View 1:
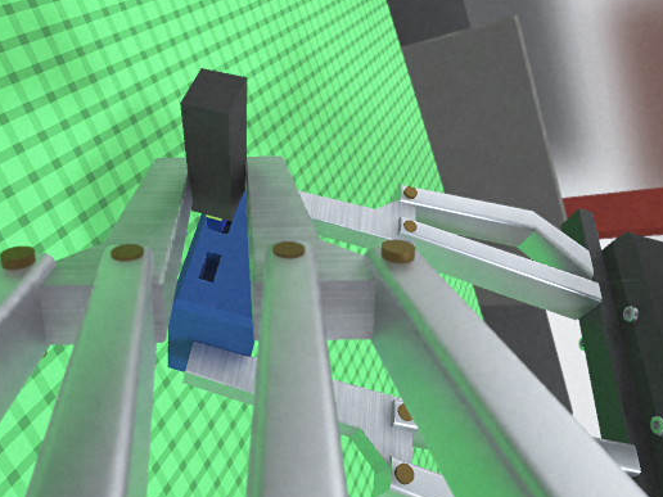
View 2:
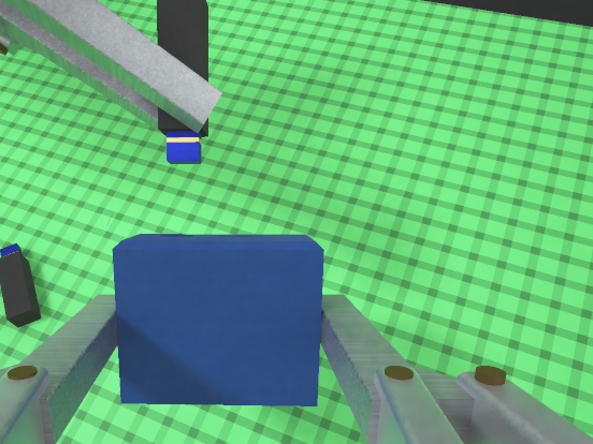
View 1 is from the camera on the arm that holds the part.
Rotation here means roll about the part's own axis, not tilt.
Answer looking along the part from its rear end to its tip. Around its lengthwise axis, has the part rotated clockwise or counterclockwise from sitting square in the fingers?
Clockwise
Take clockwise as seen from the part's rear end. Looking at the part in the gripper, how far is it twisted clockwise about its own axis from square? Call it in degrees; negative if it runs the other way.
19
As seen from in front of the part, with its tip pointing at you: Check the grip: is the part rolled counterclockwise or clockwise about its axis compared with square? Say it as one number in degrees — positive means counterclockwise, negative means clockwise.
19
